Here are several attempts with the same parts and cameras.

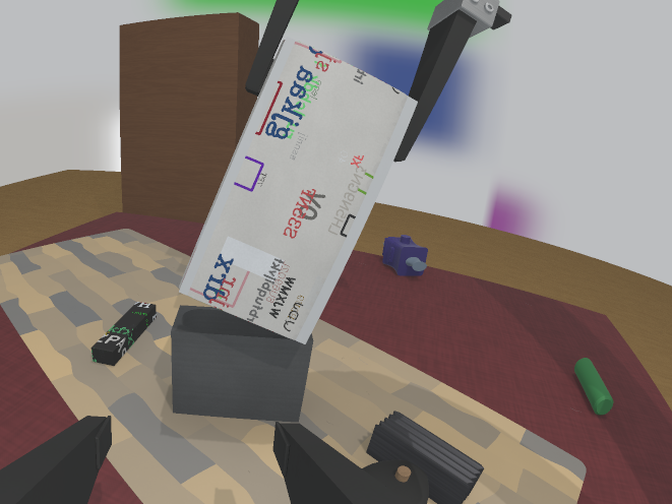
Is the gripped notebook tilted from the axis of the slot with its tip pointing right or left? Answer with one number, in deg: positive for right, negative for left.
-20

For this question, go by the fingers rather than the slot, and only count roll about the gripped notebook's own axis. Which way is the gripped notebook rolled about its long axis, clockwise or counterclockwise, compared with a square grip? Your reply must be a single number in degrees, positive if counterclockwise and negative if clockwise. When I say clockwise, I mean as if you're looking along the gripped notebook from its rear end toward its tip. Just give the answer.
0

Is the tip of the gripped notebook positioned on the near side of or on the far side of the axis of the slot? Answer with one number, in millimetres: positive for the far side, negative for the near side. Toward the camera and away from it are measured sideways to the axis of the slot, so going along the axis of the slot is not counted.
-17.3

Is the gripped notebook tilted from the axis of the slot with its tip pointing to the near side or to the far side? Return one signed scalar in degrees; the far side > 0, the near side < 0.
-9

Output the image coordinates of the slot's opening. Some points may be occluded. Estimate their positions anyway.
(243, 321)

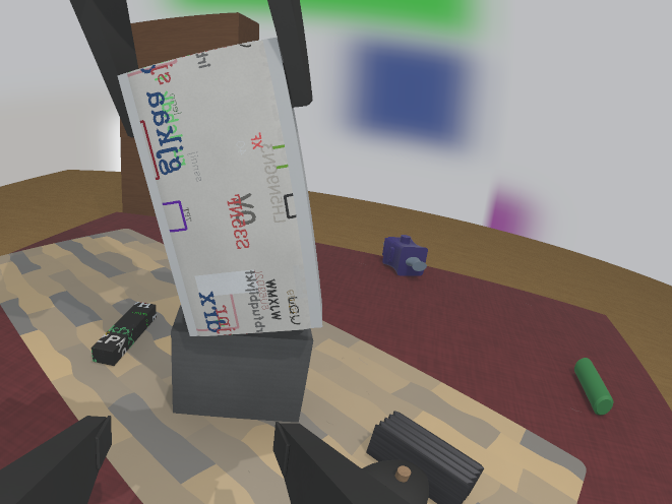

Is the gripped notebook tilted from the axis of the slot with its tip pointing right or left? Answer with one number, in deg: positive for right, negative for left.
+14

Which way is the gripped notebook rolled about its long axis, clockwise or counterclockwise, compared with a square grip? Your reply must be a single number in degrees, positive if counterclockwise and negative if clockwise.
+9

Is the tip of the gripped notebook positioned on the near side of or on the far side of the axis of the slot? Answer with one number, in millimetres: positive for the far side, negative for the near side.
-15.7

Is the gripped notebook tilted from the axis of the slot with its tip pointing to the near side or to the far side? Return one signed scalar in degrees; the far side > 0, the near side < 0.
+4

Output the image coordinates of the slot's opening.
(243, 321)

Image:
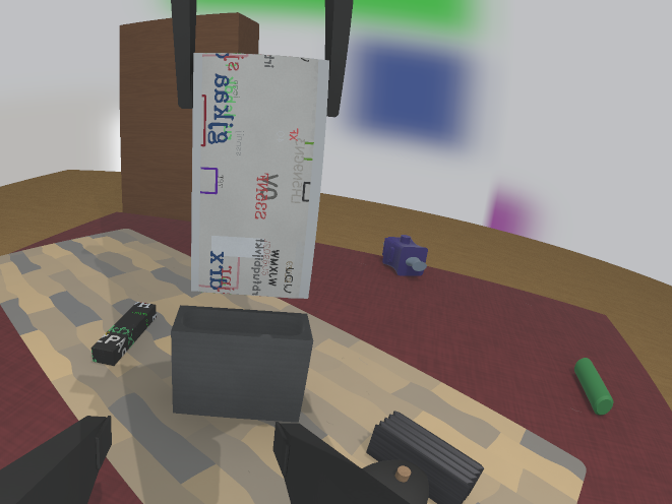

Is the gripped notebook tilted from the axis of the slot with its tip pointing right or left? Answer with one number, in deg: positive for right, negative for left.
0

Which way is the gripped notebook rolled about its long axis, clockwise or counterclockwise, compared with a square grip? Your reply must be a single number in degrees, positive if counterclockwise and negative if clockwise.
0

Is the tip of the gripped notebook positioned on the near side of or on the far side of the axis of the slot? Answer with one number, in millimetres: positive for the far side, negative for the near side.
+19.7

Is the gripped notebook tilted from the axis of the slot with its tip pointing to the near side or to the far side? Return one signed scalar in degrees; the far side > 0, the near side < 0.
0

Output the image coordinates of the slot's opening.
(243, 321)

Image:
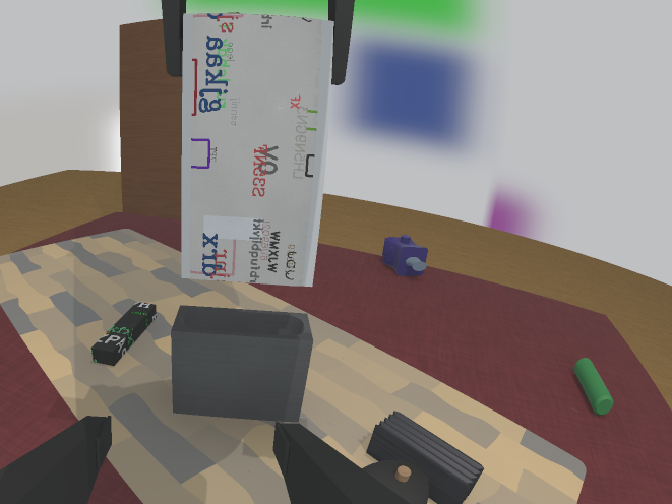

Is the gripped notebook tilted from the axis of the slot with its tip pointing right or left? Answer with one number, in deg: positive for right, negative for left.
0

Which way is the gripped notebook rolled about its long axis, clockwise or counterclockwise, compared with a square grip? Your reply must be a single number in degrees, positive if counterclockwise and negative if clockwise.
0

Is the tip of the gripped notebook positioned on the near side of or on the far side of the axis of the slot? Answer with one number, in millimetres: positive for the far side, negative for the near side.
0.0

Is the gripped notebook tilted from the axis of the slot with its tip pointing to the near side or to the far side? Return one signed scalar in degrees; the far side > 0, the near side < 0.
0

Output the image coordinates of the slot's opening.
(243, 321)

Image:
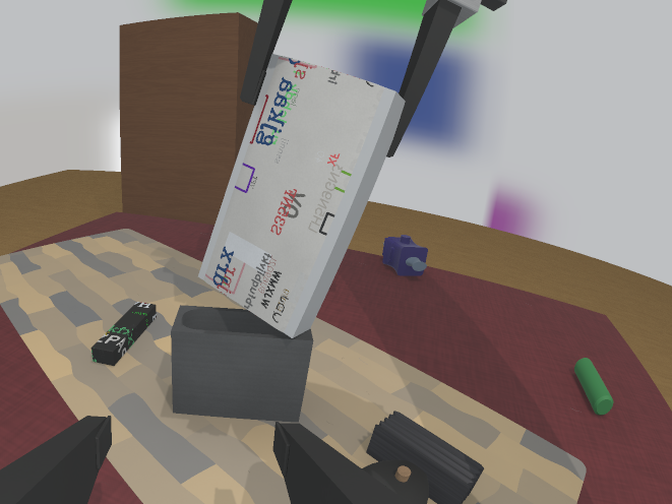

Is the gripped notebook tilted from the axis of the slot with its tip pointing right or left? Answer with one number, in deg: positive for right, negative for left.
-16

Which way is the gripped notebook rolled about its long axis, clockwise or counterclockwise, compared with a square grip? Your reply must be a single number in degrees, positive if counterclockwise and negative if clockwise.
-26

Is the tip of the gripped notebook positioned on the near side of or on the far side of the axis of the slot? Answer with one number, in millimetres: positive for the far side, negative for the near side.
+6.6

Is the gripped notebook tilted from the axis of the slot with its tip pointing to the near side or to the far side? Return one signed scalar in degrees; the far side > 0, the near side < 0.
0

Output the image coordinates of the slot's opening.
(243, 321)

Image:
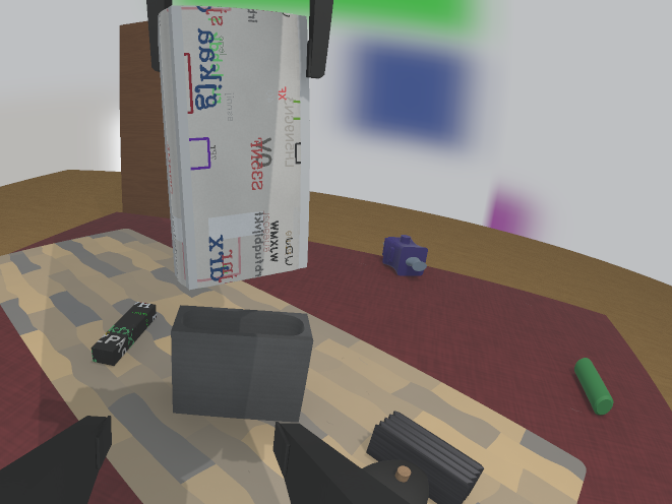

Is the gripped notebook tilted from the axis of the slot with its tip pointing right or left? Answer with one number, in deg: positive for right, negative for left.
+4

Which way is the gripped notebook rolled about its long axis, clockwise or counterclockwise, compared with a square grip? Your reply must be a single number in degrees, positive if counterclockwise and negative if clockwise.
+28

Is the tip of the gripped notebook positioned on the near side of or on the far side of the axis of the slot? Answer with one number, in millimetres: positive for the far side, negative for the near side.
-1.9

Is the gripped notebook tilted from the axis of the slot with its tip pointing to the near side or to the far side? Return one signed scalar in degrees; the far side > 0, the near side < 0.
0

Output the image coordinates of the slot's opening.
(243, 321)
